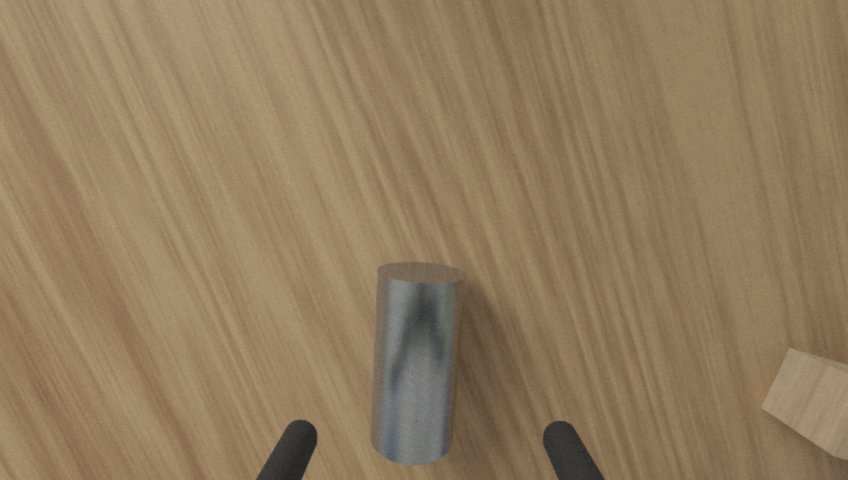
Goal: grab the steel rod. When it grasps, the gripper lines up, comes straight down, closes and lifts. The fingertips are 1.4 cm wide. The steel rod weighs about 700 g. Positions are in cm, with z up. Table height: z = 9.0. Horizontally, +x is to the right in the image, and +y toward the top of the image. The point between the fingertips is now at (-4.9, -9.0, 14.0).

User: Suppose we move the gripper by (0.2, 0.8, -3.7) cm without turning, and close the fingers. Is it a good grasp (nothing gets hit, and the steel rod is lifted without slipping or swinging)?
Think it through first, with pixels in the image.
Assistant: Open fingertips: (344, 368) and (522, 368)
Their height above the table: 1.2 cm
Way in: clear.
The fingers overlap it by 2.6 cm from their tips.
Width at the pads: 3.7 cm
Once gripped, the pads press on it head-on.
Weight: about 700 g
Center of mass: (416, 355), 1.0 cm horizontally from the middle of where it's gripped
The pads can hold that.
Answer: Yes
